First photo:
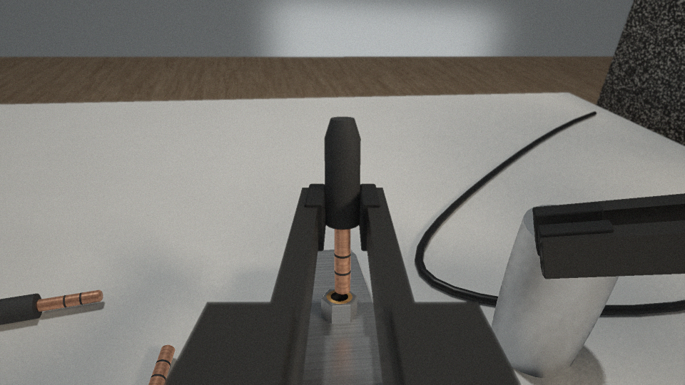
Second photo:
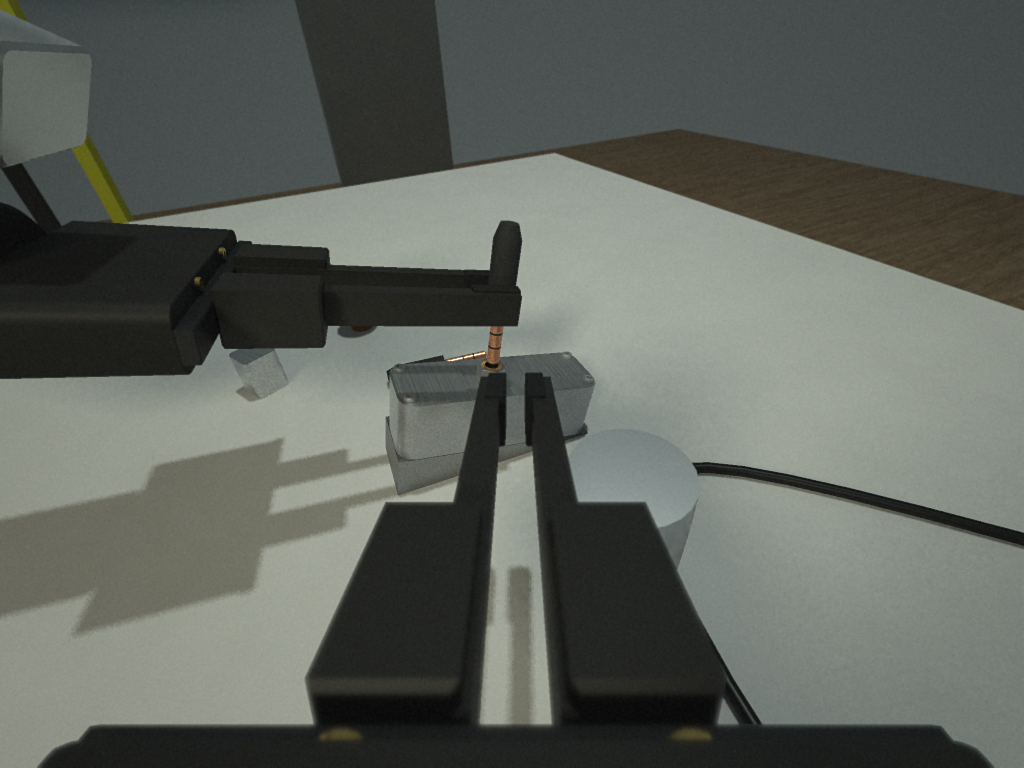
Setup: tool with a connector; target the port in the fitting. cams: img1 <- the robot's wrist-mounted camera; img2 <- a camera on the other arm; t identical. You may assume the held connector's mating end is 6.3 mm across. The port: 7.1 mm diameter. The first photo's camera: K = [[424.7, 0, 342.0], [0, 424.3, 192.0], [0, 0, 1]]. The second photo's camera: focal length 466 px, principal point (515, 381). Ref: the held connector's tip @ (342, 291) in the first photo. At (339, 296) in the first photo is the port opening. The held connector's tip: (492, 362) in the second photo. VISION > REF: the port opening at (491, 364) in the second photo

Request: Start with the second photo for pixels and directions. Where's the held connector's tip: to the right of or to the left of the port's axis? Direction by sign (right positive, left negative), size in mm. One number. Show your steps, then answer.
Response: Leading end at (492, 362), port at (491, 364)
Gap along the axis ≈ 2.4 mm
Pushed straight in, it lands at (492, 366)
Its miss has a component of 0.5 px right
Scale that way ≈ 1.96 px/mm
Offset = 0.5 / 1.96 = 0.3 mm
Answer: 0.3

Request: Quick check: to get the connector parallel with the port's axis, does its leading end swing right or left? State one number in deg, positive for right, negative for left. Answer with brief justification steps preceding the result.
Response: Leading end at (492, 362)
50 mm back along its center line: (504, 266)
If it were straight, that would be at (506, 267)
The difference has a component of 2.3 px left
At about 2.22 px/mm, that's 2.3 / 2.22 = 1.0 mm
Its rear end leans asin(1.0 / 50) = 1° that way, so its leading end points right
Answer: -1

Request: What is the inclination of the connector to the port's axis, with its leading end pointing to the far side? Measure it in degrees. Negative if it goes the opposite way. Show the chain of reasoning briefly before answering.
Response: If it were straight, the connector would be seen about 59° from end-on
It's seen about 60° from end-on
Its rear end leans 60 - 59 = 1° to the far side, so its leading end points to the near side
Answer: -1
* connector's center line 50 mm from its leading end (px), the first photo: (342, 171)
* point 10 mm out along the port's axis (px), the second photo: (494, 347)
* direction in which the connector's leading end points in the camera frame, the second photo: [-0.13, 0.84, 0.53]
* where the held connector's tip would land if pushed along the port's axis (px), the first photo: (342, 296)
